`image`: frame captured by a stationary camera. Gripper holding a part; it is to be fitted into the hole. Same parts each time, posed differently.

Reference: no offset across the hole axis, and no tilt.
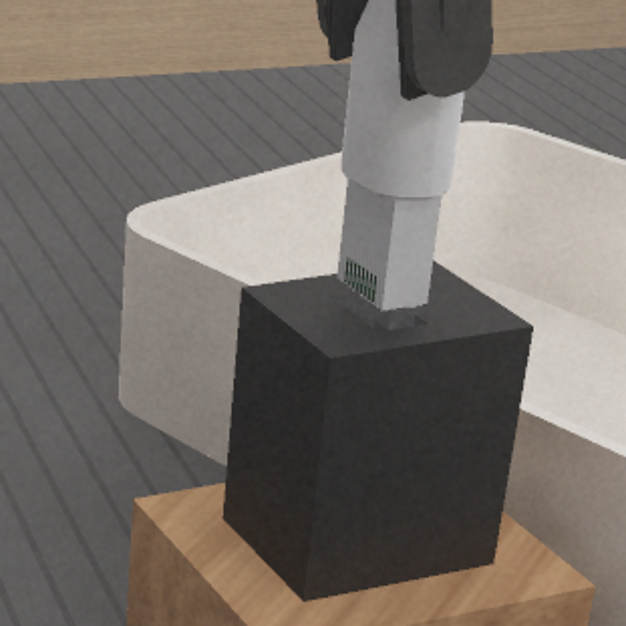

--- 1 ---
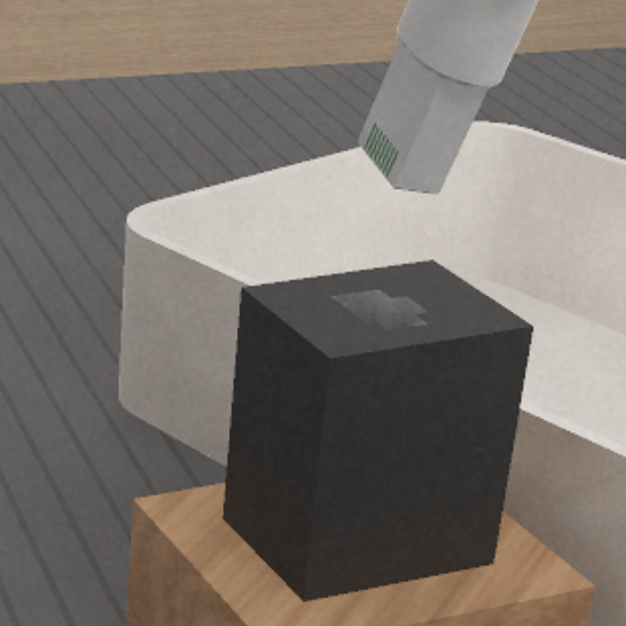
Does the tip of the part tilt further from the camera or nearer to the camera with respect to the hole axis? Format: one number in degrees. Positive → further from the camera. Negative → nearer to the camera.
+3
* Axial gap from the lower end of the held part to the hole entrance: 18.9 mm

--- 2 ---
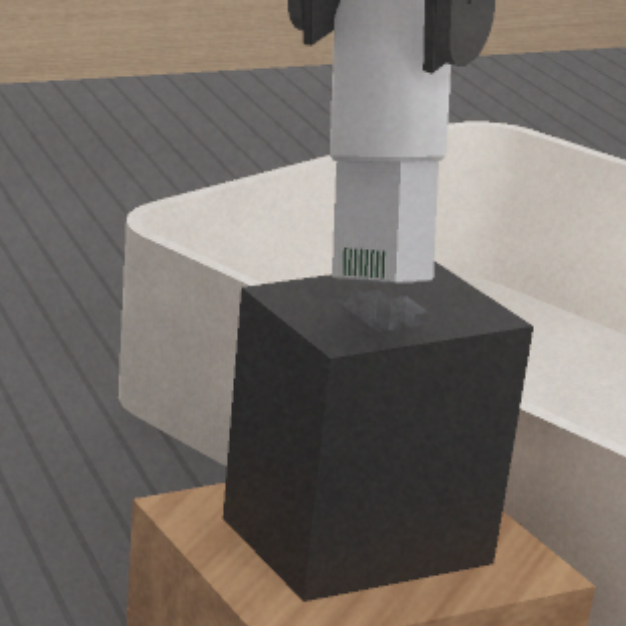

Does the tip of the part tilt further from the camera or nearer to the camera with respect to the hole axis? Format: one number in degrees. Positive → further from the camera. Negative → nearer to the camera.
-17
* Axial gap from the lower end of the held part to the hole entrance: 4.3 mm
